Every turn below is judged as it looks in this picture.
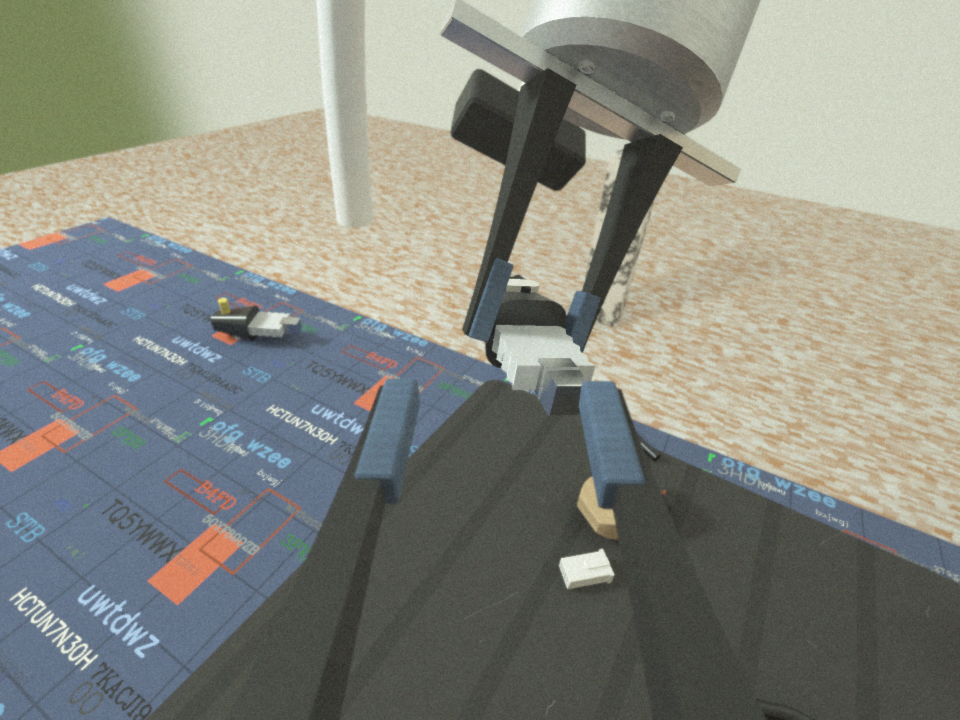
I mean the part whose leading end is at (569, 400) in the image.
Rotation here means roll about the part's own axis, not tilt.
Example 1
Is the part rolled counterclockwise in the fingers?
Yes
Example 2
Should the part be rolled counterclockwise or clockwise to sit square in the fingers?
Clockwise
